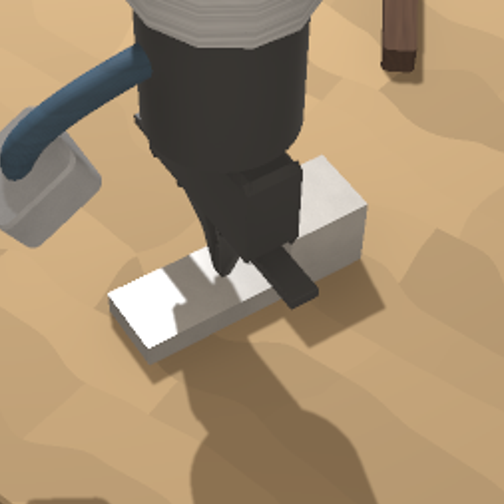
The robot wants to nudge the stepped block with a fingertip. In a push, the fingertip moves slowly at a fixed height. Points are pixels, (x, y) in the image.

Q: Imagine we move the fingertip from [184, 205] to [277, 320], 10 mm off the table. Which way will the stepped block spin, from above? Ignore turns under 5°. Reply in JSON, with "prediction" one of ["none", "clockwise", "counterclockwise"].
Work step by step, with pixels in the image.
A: In the image, it goes mostly down.
The center of mass is at [265, 250]. Projected to the push's height, it's at [265, 257].
The push's line passes left of the center of mass.
Pushing down, left of the center of mass, turns it counterclockwise.
Answer: {"prediction": "counterclockwise"}
